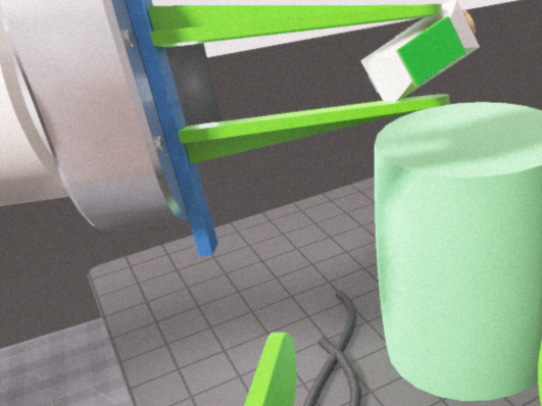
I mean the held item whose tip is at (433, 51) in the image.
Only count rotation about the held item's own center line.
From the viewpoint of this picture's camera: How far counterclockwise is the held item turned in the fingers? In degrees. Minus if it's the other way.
24

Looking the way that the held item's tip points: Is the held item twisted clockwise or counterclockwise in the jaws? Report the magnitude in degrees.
24 degrees clockwise

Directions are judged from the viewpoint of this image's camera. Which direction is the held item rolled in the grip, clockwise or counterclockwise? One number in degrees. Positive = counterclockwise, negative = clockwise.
24

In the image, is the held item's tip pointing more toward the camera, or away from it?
Toward
